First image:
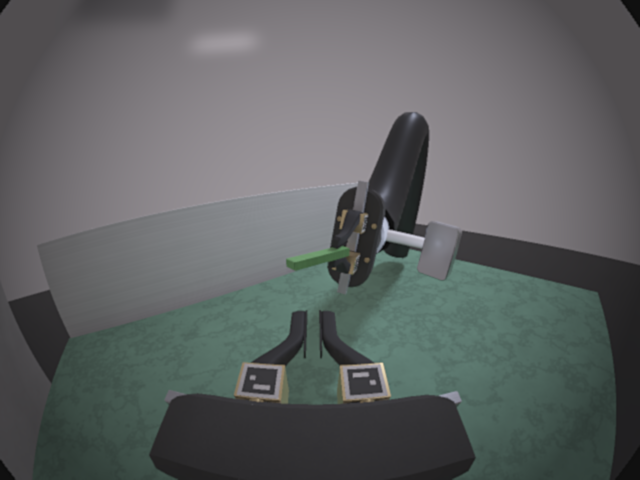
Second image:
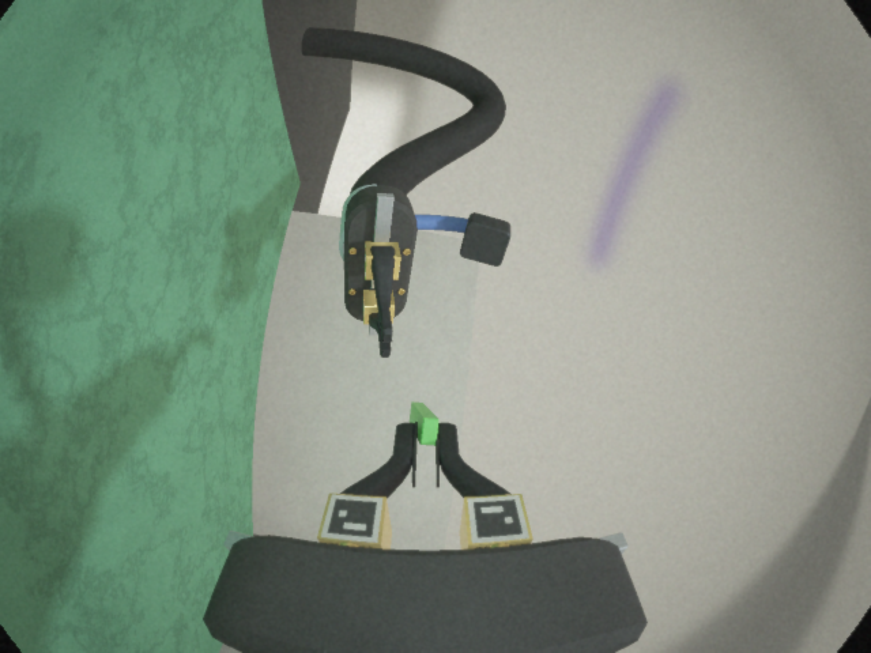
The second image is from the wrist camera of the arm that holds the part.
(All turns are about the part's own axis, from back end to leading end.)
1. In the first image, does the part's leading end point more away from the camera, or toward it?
Toward
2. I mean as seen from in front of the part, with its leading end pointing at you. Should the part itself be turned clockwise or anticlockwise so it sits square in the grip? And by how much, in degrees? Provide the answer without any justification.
Clockwise, 7°
